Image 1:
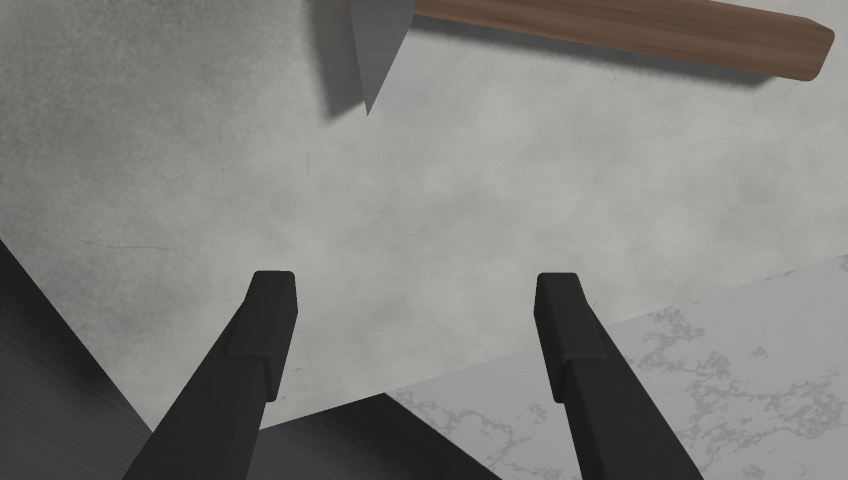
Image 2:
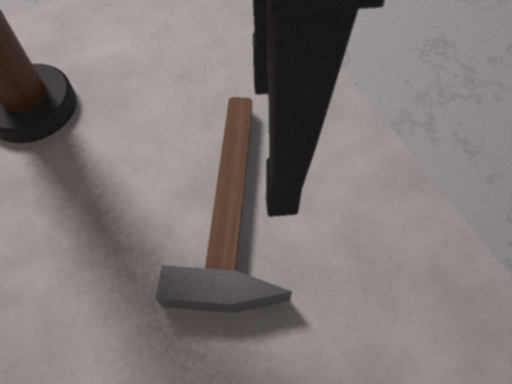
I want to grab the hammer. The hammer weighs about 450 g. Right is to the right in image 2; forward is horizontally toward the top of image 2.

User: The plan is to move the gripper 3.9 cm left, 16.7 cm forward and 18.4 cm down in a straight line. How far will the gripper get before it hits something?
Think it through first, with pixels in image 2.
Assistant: Path of the gripper's tip: (274, 142) to (227, 115)
Height above the table: 18.5 cm to 0.1 cm
After 22.6 cm, a finger hits the hammer at (224, 148).
Answer: About 22.6 cm
